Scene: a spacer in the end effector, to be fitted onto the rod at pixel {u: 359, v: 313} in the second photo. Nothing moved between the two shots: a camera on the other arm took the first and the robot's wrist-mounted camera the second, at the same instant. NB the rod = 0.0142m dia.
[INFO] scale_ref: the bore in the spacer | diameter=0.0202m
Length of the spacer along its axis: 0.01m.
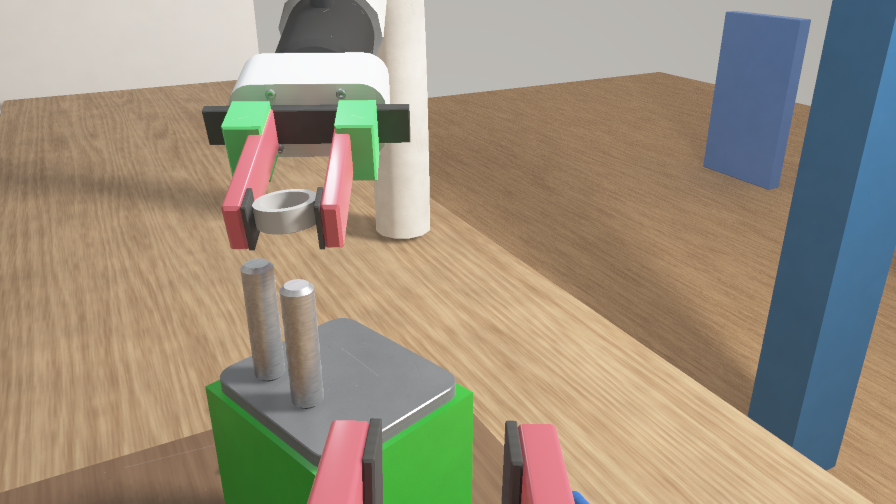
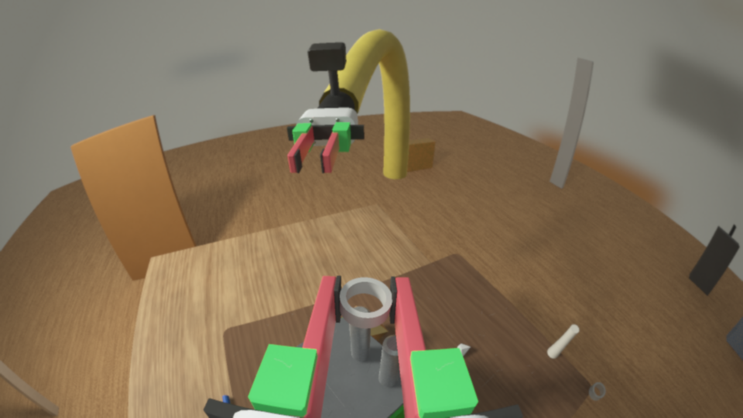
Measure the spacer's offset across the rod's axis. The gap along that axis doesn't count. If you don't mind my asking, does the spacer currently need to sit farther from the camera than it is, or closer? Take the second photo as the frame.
farther
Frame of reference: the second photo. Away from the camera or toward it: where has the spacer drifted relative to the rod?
Toward it
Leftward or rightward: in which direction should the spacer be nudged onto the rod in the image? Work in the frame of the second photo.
Leftward
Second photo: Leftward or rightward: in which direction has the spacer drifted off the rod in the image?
Rightward
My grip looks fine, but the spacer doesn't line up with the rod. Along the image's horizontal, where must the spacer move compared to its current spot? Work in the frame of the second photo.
To the left of it.
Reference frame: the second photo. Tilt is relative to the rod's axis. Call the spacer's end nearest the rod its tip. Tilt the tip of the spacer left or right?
Right
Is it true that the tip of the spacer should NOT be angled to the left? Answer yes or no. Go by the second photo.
yes
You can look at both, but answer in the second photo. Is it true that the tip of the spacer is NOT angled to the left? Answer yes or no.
no
